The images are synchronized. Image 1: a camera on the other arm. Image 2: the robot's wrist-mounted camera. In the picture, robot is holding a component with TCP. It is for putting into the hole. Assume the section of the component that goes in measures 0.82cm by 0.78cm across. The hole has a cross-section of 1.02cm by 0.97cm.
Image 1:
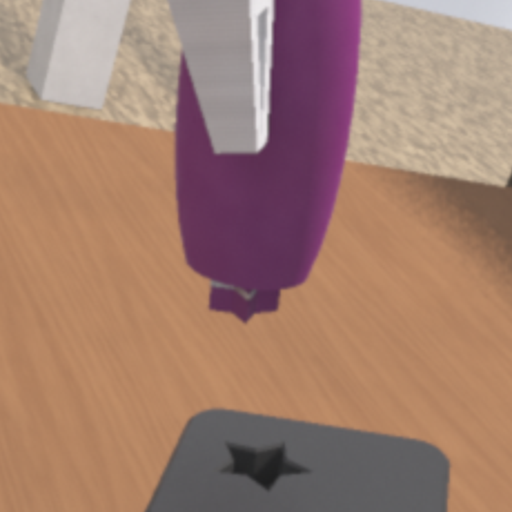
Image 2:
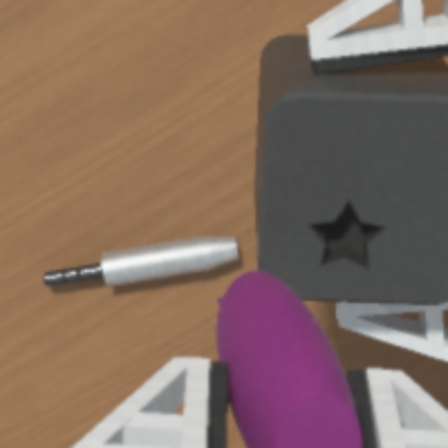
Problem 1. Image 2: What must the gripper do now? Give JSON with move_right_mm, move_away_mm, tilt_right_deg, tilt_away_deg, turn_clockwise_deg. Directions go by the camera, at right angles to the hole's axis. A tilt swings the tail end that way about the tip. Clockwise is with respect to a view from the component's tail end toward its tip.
{"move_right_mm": 14.8, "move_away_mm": -3.3, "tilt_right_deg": -10, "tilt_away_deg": 0, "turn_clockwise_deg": -2}
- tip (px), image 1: (242, 305)
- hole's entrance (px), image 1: (260, 463)
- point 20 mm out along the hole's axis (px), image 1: (278, 296)
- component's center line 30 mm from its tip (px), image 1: (269, 56)
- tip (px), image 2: (245, 307)
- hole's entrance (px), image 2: (346, 238)
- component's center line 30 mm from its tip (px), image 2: (291, 403)
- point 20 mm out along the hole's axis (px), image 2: (359, 293)
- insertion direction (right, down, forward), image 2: [0.06, -0.39, 0.92]
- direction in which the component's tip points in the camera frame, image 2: [-0.10, -0.36, 0.93]
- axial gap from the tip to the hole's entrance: 13 mm
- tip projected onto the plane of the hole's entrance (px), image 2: (245, 272)
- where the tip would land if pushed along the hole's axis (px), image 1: (232, 400)
